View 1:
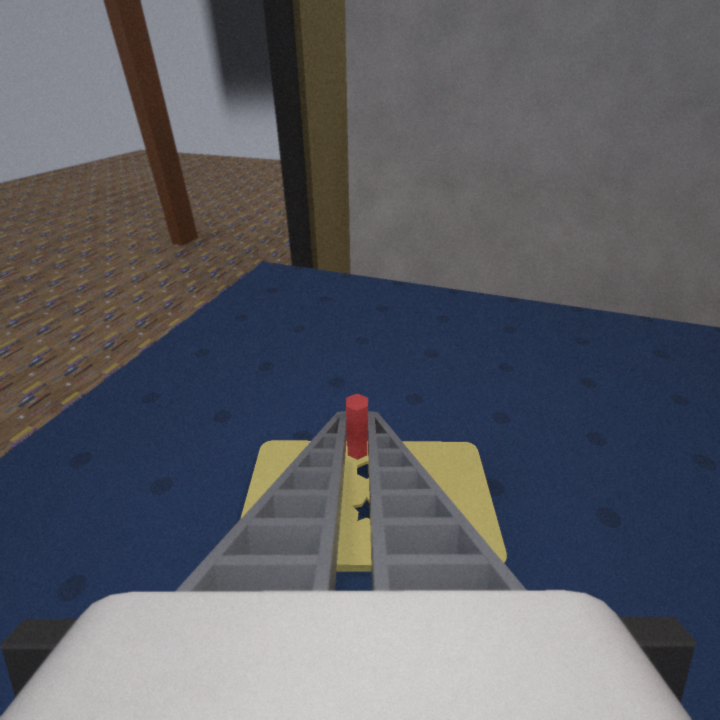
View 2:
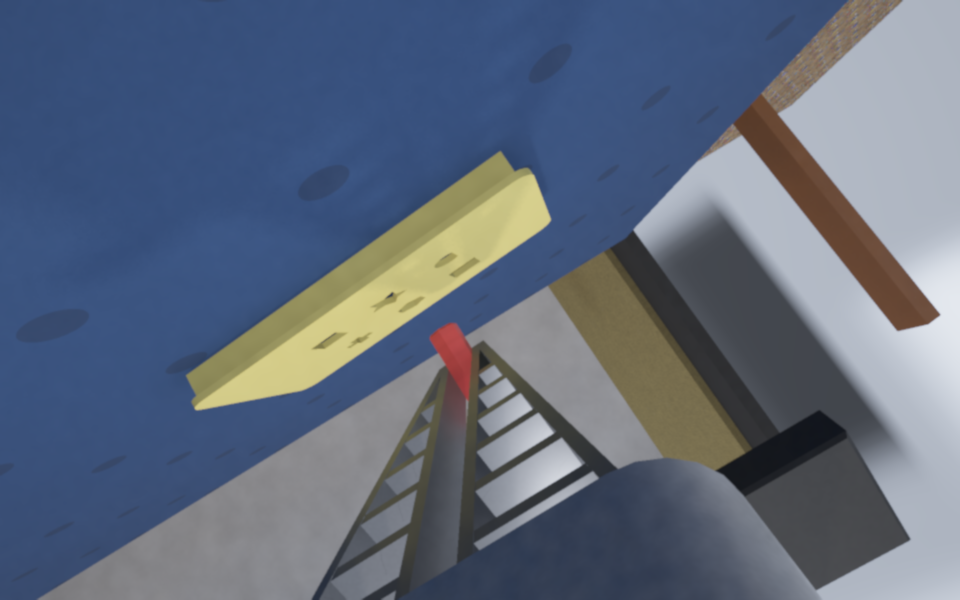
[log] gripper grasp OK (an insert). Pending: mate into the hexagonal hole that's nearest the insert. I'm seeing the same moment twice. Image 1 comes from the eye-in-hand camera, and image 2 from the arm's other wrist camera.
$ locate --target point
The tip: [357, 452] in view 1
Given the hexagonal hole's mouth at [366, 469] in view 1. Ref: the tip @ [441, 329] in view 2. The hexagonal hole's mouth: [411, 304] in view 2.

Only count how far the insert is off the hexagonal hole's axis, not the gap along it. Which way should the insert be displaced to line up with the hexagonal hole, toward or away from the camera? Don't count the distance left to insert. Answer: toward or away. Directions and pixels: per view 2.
away

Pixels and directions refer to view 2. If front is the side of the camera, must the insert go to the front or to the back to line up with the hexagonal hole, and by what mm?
To the back, 1.0 mm.

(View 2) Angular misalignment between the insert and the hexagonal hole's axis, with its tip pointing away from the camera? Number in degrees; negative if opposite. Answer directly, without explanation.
0

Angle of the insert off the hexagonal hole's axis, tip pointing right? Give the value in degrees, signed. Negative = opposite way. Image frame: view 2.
0

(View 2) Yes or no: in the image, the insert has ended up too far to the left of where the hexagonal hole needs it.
No

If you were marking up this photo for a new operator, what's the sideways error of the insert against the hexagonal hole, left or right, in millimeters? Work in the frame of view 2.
Right, 4.2 mm
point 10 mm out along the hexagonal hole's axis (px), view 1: [366, 455]
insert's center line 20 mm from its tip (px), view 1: [357, 420]
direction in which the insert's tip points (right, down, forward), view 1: [0.00, 0.80, 0.60]
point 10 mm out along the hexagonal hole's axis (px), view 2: [427, 329]
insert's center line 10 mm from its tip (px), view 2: [458, 355]
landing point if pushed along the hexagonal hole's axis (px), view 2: [422, 297]
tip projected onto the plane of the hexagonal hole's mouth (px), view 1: [357, 469]

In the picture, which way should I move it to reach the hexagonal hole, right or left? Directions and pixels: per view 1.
right

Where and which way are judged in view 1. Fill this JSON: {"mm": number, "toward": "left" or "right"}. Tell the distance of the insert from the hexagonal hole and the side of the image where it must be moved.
{"mm": 4.3, "toward": "right"}
